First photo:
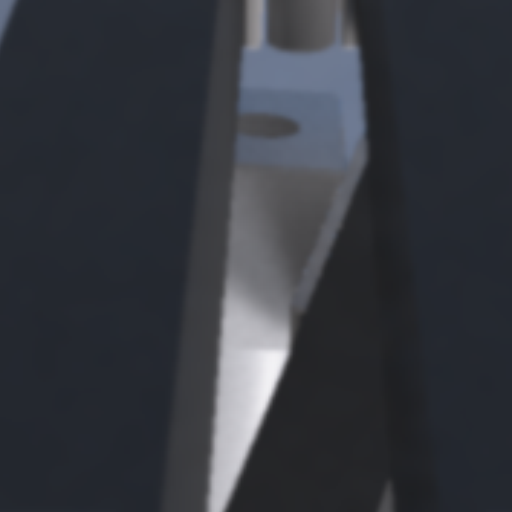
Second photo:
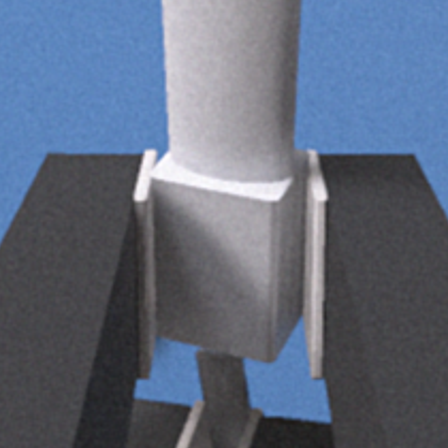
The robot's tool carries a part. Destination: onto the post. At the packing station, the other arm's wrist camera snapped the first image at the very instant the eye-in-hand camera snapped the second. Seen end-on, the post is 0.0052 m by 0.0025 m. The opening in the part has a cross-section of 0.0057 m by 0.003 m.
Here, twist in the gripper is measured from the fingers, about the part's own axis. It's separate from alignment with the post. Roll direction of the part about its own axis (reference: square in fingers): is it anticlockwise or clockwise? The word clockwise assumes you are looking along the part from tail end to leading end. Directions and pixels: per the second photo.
clockwise
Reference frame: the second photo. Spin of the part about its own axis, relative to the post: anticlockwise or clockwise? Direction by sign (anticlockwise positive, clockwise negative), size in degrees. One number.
-3
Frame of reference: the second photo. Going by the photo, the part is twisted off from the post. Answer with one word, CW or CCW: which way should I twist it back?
CCW
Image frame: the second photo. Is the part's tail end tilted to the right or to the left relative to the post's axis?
right
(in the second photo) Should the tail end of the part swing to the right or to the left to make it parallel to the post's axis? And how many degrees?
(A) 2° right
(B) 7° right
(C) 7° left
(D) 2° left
C
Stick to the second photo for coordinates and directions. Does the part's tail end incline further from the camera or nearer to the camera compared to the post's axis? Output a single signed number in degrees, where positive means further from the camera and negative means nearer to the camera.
1
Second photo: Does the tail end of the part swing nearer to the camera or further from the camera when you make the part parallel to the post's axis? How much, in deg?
nearer, 1°
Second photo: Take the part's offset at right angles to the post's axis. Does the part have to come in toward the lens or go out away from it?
out
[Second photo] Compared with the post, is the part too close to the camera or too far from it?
Too close
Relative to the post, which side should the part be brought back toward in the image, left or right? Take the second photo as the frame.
Left
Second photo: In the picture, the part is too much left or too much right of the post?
Too much right
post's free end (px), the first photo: [300, 48]
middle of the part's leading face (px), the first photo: [263, 125]
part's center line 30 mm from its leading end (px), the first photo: [225, 414]
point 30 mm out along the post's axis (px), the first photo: [300, 364]
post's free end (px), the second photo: [218, 350]
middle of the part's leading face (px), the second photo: [230, 324]
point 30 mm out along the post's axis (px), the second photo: [173, 90]
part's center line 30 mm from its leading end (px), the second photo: [230, 42]
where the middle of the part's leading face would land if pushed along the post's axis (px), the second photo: [237, 367]
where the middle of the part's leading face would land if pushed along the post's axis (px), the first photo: [262, 64]
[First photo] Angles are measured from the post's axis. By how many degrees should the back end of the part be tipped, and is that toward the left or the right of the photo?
6°, toward the right.
